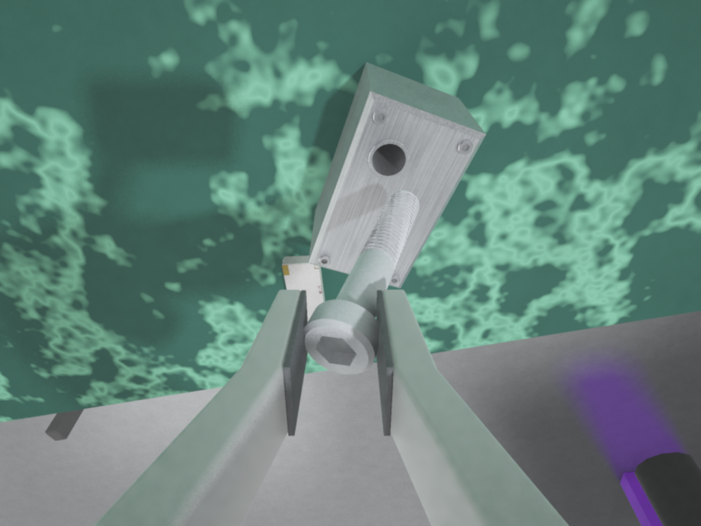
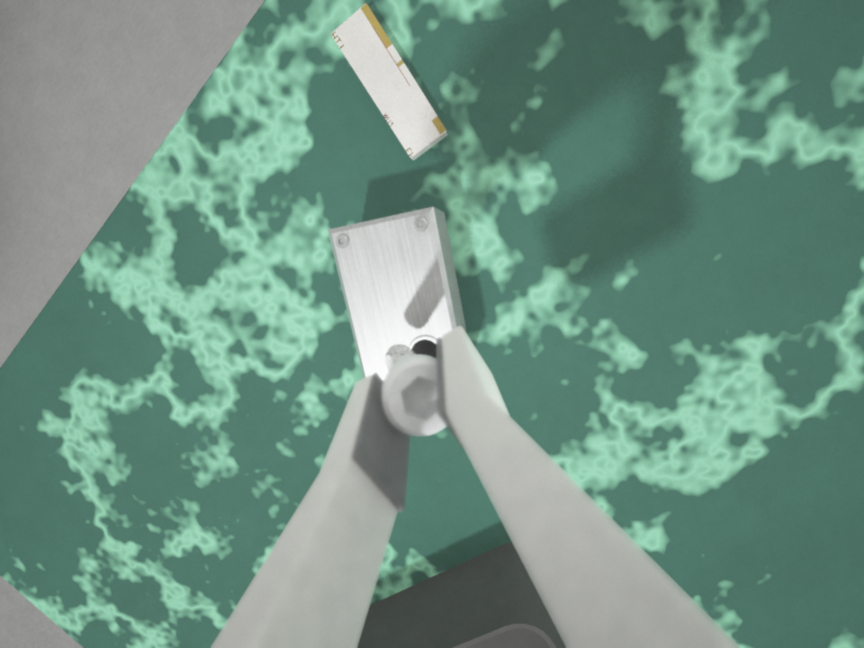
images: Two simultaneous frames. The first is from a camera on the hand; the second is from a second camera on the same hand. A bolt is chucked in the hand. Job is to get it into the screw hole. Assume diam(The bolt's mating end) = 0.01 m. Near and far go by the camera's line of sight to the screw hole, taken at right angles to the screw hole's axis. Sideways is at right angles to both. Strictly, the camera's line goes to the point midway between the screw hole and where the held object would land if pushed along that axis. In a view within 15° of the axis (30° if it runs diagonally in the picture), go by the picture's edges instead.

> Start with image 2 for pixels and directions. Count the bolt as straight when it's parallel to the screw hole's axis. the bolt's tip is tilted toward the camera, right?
no

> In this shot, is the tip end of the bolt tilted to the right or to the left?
It's tilted to the left.

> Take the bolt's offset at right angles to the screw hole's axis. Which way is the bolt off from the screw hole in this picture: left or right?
left

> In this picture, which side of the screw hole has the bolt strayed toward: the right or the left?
It has strayed toward the left.

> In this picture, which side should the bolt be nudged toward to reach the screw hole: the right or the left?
It should be nudged toward the right.
